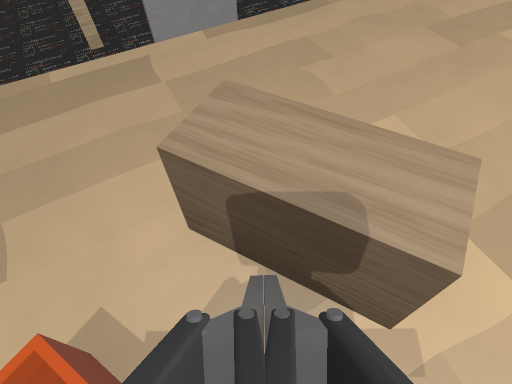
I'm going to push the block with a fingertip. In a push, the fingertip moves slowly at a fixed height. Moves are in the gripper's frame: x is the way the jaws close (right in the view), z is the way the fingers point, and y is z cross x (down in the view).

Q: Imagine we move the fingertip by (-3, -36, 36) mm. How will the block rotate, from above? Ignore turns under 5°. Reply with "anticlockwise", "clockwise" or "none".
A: clockwise
